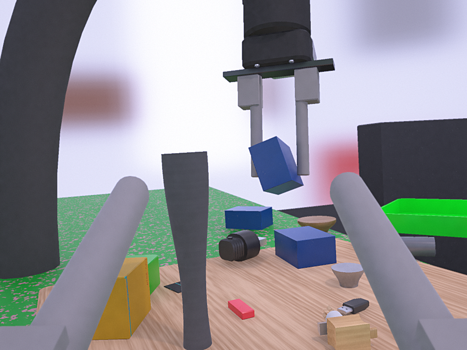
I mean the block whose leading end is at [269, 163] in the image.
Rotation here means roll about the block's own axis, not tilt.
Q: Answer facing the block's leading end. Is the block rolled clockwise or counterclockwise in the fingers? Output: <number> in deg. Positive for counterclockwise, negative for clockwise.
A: 19
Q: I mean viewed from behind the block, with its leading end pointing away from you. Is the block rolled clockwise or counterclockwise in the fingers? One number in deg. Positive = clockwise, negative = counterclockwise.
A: 19
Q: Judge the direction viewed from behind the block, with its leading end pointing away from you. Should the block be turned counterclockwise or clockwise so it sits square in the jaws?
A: Counterclockwise
